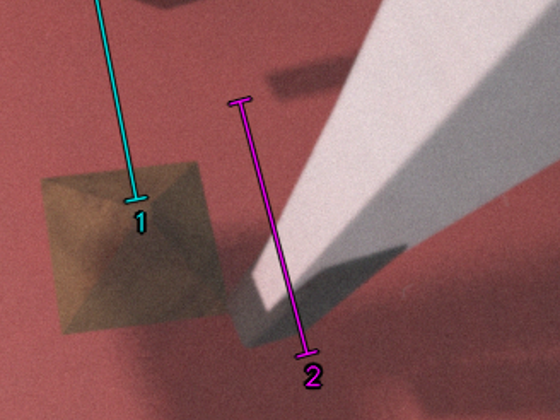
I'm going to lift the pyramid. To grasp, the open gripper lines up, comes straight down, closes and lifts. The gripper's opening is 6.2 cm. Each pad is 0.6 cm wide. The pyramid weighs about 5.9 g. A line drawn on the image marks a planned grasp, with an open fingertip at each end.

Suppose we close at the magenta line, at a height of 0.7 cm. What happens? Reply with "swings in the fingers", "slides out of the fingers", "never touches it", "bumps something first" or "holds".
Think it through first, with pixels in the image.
Open fingertips: (239, 101) and (306, 354)
Way in: clear.
Between the pads: nothing. They close 1.5 cm to the side of it.
Answer: never touches it
